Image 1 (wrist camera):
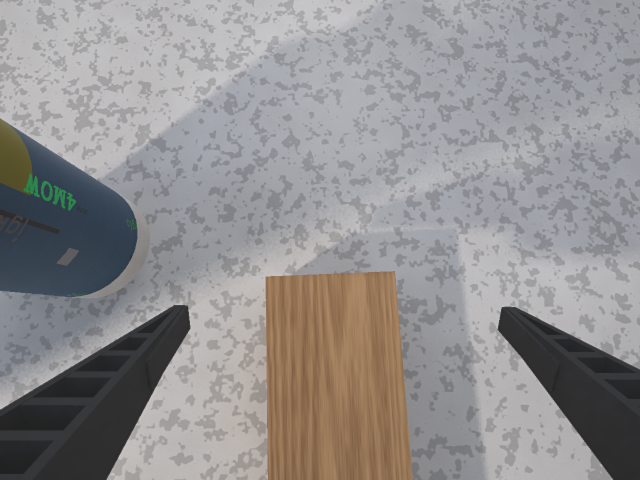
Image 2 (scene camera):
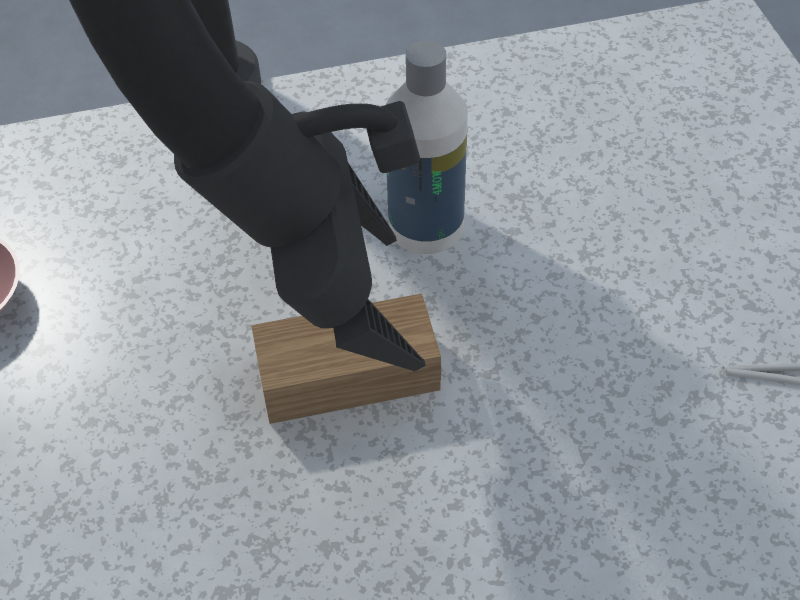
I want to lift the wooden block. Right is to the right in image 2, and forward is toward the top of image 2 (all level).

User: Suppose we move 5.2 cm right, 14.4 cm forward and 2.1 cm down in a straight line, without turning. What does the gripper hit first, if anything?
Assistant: The bottle
